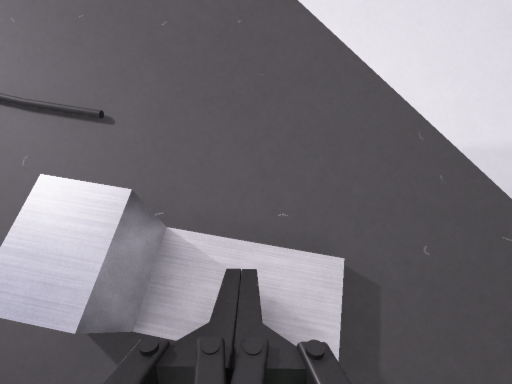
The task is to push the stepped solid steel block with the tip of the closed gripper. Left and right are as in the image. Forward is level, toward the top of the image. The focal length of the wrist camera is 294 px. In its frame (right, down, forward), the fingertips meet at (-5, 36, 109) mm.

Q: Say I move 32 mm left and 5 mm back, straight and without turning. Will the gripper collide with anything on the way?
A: No.
